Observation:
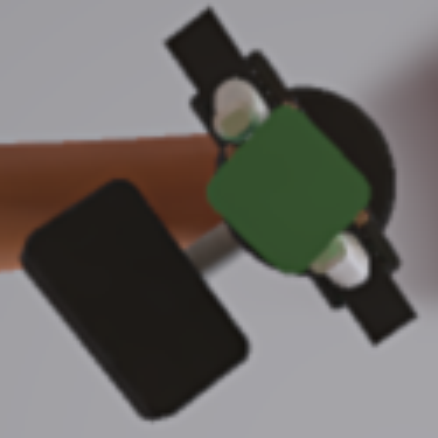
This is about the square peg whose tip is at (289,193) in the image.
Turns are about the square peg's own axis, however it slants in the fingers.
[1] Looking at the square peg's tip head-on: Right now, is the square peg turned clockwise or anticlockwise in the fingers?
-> anticlockwise
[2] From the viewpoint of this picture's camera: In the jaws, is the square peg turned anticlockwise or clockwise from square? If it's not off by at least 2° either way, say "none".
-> anticlockwise
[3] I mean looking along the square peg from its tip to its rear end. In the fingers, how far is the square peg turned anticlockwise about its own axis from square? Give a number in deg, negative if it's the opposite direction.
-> 11
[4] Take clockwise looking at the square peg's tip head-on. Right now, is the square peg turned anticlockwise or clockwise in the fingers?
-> anticlockwise
